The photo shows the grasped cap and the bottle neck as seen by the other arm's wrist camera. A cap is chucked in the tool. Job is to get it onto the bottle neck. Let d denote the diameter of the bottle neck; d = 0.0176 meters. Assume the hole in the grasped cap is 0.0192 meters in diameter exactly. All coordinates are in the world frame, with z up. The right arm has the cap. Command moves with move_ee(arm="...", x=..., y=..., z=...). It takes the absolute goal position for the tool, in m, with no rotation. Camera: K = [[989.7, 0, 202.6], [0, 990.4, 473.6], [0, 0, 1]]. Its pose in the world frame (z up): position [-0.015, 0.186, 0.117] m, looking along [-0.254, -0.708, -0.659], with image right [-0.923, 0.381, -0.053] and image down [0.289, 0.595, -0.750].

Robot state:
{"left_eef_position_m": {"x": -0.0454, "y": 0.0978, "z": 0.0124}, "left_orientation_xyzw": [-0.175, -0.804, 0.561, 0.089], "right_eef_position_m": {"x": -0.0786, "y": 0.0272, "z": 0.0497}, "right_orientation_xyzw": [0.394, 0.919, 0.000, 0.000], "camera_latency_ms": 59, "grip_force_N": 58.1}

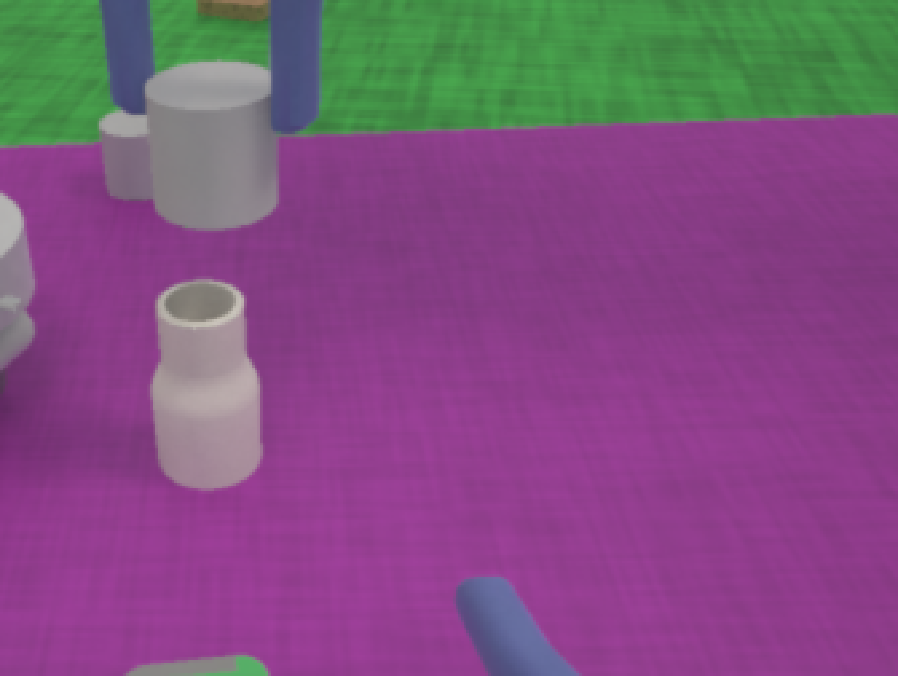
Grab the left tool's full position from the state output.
{"x": -0.0454, "y": 0.0978, "z": 0.0124}
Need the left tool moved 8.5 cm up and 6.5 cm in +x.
move_ee(arm="left", x=0.0196, y=0.0978, z=0.0974)
